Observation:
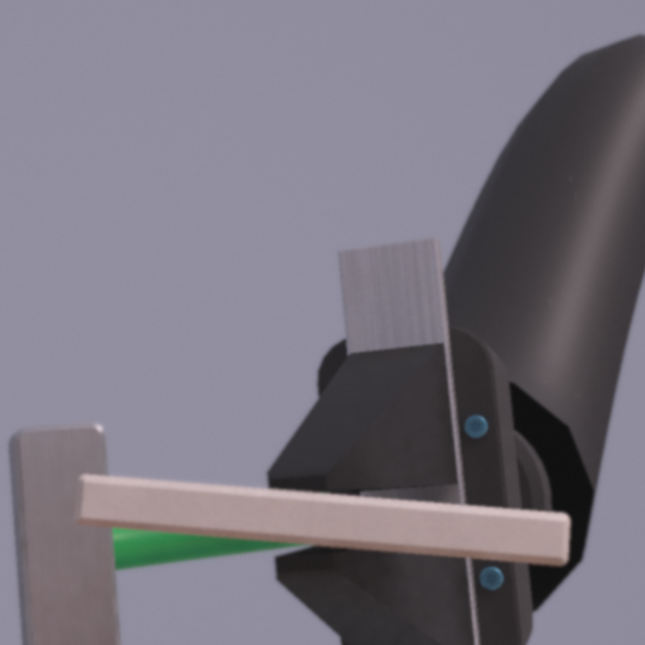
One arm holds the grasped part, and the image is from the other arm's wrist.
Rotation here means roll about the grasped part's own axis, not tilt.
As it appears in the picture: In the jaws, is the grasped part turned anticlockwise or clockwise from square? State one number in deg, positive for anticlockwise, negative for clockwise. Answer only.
-9
